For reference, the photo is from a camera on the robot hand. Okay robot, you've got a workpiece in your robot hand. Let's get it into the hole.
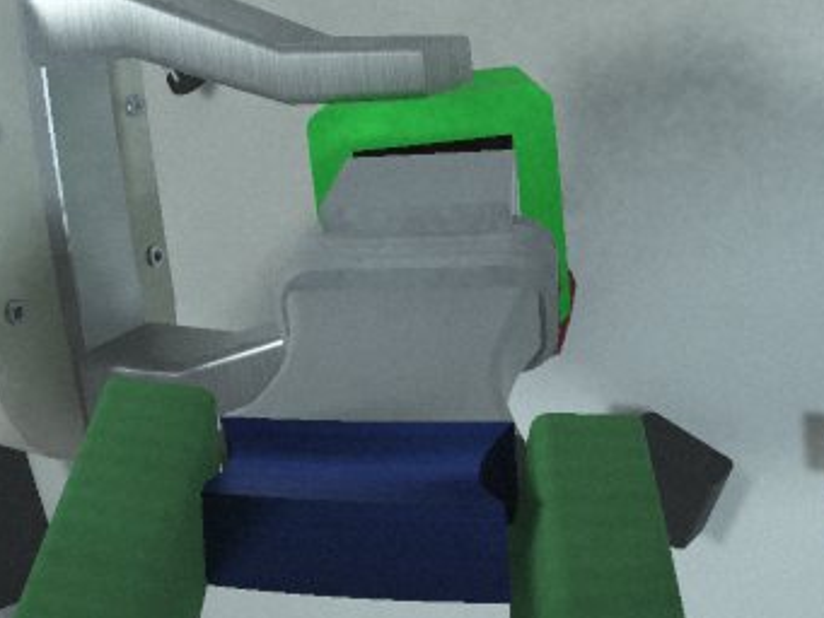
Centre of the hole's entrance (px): [440, 220]
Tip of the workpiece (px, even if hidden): [439, 226]
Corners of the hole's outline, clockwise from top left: [352, 151], [512, 133], [526, 287], [370, 303]
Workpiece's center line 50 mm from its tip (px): [370, 467]
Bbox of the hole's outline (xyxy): [352, 133, 526, 303]
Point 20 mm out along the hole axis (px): [440, 256]
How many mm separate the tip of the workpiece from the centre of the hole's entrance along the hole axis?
Can't tell exactly when looking along the axis: probably 6 to 21 mm. A side view would settle it.
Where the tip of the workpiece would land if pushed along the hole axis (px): [439, 208]
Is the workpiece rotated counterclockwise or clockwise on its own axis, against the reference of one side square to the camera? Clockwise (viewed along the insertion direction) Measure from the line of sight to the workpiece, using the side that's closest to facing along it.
Counterclockwise
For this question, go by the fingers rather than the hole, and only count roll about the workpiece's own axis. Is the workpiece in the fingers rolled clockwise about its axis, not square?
No
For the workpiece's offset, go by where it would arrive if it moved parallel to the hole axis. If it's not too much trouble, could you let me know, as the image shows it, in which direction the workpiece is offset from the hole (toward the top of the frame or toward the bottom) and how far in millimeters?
Toward the top of the frame, 2 mm
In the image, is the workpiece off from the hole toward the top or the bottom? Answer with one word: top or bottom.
top
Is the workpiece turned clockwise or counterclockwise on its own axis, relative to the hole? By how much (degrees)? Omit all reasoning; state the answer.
Clockwise, 1°
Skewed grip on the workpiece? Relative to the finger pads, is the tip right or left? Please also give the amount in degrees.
Right, 8°
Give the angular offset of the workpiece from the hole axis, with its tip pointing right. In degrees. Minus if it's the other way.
7
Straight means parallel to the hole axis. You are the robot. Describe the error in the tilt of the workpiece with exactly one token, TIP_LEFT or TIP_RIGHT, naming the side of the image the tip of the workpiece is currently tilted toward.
TIP_RIGHT
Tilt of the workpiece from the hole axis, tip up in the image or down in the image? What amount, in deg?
Up, 13°
